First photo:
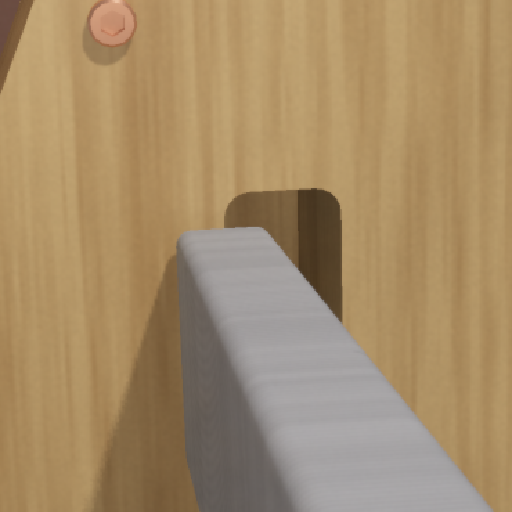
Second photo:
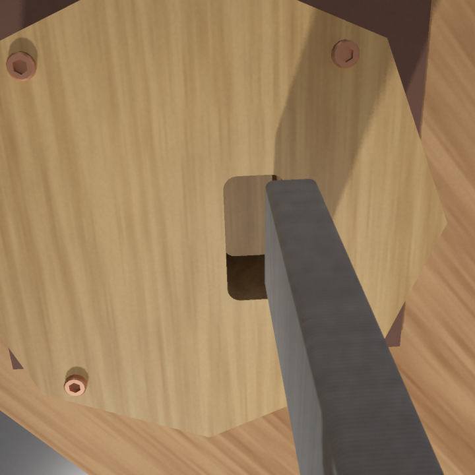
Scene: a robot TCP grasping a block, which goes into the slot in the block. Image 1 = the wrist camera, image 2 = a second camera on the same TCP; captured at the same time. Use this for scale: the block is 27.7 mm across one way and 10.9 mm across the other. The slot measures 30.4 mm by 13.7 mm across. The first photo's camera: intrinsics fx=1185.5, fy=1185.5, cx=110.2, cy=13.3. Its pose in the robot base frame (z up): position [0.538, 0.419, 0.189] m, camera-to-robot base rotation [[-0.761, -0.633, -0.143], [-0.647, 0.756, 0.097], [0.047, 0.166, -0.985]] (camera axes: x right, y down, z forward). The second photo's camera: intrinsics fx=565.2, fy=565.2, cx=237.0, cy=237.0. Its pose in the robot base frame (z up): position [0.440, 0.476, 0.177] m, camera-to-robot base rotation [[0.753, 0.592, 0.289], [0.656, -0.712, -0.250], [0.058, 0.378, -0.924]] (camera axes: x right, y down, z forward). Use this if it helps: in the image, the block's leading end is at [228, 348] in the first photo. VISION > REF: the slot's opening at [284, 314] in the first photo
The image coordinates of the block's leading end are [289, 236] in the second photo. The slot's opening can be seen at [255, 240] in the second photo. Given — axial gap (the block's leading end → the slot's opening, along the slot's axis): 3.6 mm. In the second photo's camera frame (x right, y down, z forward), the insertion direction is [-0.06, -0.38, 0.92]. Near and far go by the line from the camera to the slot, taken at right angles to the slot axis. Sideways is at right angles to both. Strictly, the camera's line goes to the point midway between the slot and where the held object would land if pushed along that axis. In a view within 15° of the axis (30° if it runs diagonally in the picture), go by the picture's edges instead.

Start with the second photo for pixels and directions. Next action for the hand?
Tilt the block's tail end 8° nearer to the camera, pivoting on its tip. Move the block 7.5 mm to the left. Then push it straight in.

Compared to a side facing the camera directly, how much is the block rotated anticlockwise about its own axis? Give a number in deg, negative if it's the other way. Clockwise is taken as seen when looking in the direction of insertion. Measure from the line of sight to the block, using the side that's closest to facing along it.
-15
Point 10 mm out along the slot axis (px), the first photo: [302, 353]
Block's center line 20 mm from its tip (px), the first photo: [256, 411]
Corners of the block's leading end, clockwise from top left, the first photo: [175, 230], [270, 225], [280, 464], [186, 470]
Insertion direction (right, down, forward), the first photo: [-0.05, -0.17, 0.98]
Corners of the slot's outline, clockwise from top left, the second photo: [222, 176], [285, 173], [285, 298], [227, 301]
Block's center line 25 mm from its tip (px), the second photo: [309, 305]
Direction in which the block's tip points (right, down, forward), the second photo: [-0.06, -0.50, 0.86]
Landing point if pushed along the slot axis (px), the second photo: [287, 230]
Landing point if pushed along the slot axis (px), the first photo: [223, 334]
